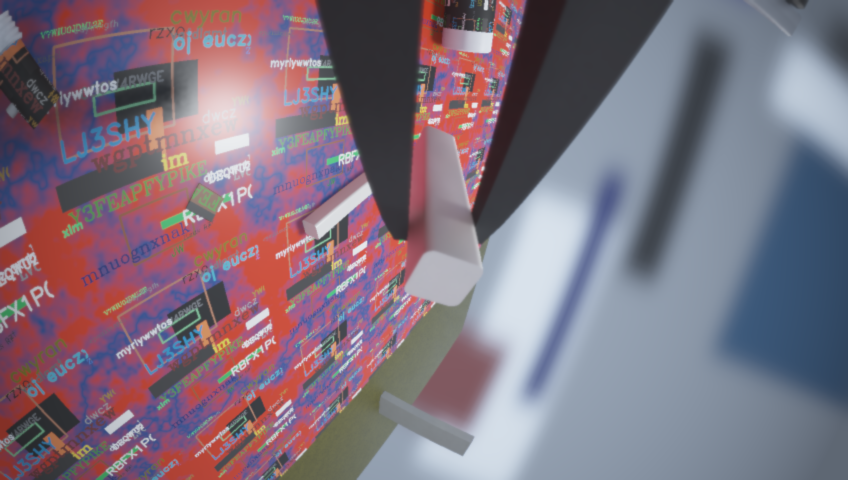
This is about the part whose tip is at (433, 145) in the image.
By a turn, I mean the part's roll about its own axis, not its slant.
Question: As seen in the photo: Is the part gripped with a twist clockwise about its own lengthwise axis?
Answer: yes
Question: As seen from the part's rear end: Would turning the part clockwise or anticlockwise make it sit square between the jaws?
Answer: anticlockwise
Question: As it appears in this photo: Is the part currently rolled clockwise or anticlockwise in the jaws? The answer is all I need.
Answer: clockwise
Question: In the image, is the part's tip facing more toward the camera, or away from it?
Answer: away
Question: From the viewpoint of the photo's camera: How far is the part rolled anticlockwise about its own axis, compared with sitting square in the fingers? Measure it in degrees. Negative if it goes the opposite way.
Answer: -20
